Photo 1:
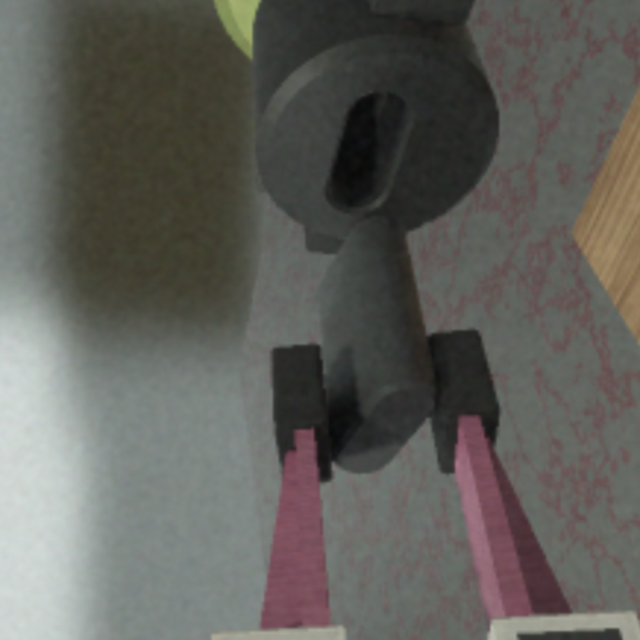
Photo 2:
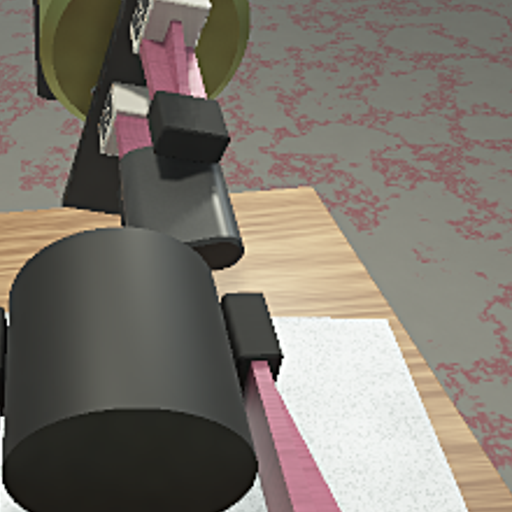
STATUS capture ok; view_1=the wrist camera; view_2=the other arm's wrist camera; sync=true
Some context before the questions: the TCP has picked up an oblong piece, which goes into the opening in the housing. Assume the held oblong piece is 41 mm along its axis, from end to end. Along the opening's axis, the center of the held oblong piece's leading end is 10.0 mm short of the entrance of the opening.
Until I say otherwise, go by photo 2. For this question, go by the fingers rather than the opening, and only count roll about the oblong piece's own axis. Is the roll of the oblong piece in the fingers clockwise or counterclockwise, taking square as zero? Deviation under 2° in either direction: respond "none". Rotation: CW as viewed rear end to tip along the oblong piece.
Clockwise
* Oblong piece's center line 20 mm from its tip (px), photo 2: [176, 206]
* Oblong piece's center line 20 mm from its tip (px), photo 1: [369, 339]
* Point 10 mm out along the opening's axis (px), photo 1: [373, 188]
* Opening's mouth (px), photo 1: [367, 155]
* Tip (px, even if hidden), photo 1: [358, 263]
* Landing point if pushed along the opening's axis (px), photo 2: [193, 293]
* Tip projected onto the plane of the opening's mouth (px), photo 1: [353, 230]
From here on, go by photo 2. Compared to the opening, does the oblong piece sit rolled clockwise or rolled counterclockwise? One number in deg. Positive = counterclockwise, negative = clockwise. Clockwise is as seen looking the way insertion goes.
-11.0
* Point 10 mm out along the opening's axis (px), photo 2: [109, 260]
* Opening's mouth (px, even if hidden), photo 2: [112, 291]
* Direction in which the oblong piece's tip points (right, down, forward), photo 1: [0.02, -0.74, 0.67]
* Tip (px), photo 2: [187, 262]
